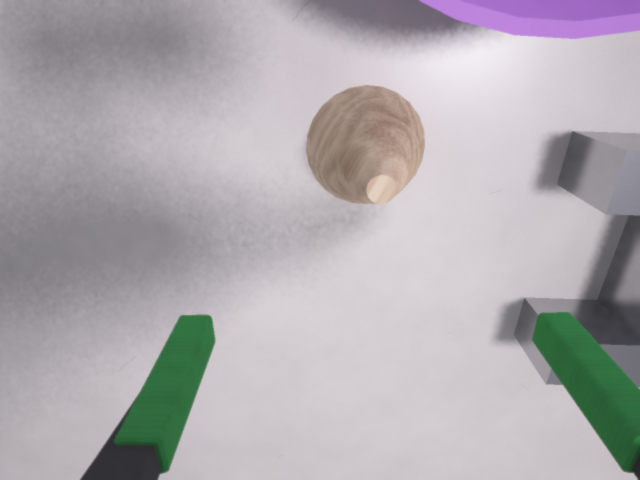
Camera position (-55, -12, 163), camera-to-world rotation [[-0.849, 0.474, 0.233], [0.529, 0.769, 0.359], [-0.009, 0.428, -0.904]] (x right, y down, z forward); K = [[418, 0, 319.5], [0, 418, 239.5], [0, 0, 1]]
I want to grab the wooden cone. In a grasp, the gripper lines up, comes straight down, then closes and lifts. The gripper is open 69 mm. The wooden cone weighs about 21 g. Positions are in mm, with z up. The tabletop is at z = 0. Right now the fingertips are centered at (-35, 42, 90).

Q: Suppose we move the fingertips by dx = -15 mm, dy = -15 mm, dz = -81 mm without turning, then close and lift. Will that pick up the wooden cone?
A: Yes.
